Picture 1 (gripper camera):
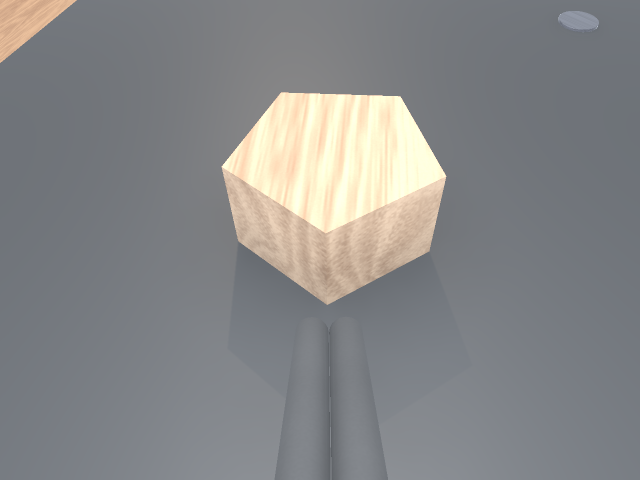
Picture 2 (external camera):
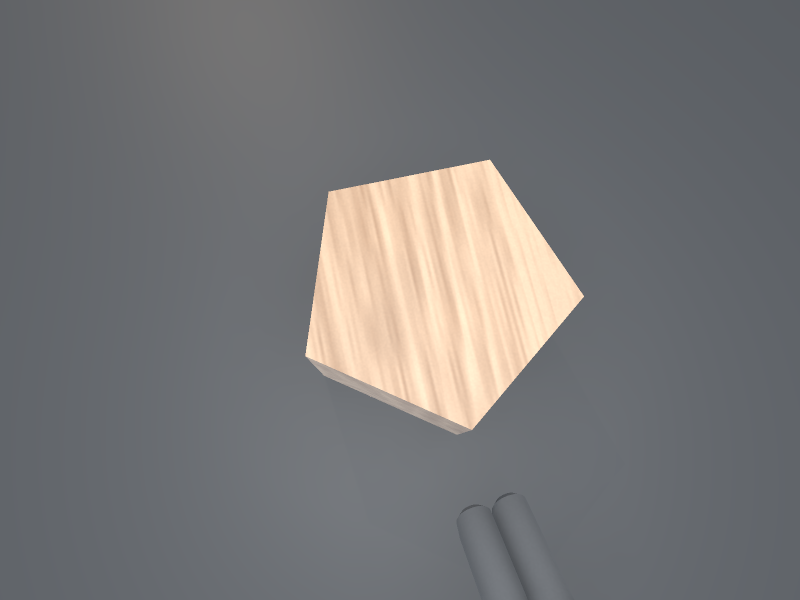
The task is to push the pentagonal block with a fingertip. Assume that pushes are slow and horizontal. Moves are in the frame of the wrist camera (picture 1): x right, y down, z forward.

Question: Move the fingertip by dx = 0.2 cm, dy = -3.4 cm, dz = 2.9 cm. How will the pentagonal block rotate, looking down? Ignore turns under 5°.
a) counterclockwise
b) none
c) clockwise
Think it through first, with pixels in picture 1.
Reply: The push goes from [329, 342] to [333, 239].
In picture 1, it goes mostly up.
The center of mass is at [334, 188]. Projected to the push's height, it's at [334, 197].
The push's line passes through the center of mass.
Pushing up, through the center of mass, slides it with almost no turn.
Answer: b
